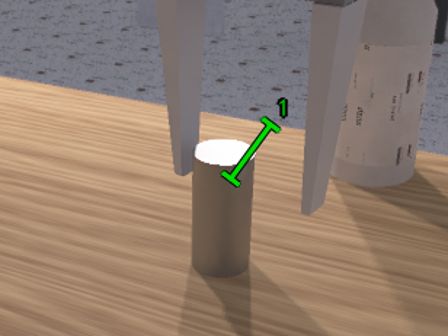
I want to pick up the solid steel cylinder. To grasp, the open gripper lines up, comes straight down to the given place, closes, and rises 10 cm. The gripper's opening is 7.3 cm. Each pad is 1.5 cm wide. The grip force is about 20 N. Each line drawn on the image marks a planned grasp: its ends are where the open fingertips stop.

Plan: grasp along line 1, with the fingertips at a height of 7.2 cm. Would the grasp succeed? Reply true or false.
false
